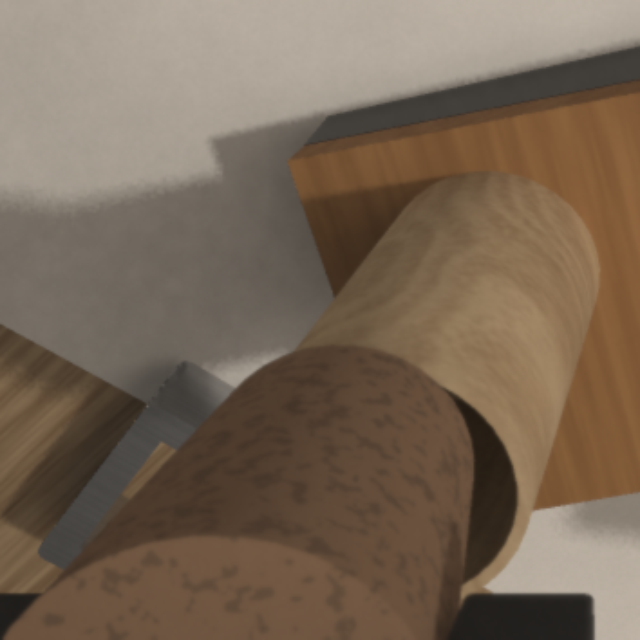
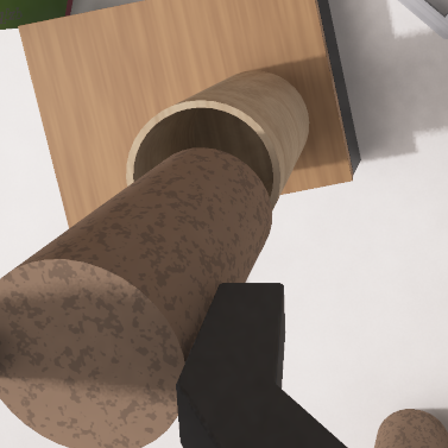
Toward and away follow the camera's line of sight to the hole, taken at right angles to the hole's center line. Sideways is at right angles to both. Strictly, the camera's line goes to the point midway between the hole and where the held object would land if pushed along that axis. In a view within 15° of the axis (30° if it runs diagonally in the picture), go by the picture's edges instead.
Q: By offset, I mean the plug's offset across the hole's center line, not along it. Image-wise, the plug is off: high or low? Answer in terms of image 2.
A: Low
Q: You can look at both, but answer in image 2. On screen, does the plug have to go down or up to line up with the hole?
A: Up
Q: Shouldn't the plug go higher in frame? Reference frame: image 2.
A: Yes
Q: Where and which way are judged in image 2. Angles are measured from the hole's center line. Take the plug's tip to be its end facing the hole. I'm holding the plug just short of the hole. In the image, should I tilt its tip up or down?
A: Down
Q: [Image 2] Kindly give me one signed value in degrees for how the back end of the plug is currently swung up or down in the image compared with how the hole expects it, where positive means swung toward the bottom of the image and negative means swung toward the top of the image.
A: +8°
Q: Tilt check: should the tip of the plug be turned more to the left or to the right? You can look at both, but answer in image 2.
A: left
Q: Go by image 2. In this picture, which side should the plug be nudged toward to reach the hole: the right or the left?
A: It should be nudged toward the left.
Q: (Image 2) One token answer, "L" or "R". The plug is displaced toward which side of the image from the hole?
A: R
